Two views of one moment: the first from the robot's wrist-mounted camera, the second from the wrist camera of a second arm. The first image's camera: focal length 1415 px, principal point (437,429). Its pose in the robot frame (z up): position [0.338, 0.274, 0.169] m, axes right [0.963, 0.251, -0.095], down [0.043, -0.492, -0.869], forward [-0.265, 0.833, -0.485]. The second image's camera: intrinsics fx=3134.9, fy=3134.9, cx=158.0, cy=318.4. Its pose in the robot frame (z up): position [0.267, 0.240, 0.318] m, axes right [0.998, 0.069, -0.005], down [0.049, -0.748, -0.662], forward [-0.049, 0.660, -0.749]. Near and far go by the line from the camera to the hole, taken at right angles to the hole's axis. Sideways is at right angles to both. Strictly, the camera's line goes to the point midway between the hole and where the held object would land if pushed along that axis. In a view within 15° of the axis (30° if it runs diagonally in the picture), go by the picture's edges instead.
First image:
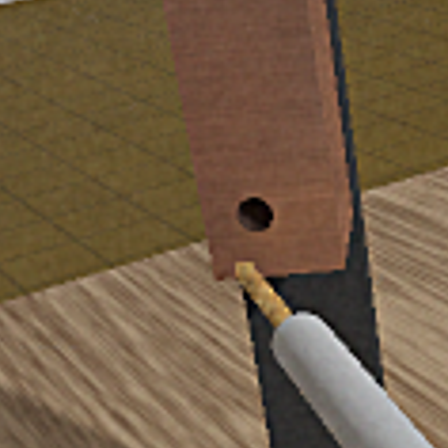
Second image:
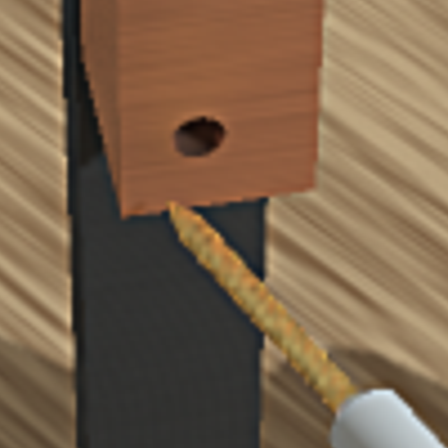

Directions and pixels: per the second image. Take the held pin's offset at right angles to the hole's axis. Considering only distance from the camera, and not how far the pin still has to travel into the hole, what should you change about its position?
Move it closer to the camera
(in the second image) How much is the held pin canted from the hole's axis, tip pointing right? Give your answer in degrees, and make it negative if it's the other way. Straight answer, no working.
-21
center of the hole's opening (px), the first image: (254,215)
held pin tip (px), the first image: (237,262)
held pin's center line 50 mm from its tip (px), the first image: (335,384)
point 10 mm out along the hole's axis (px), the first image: (246,239)
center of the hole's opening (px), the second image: (198,137)
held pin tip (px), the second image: (167,202)
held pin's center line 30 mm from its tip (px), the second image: (335,389)
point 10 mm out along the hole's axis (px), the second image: (218,209)
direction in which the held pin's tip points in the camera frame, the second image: [-0.53, -0.61, 0.59]
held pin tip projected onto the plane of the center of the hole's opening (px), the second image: (164,187)
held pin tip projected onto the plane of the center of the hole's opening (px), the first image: (238,257)
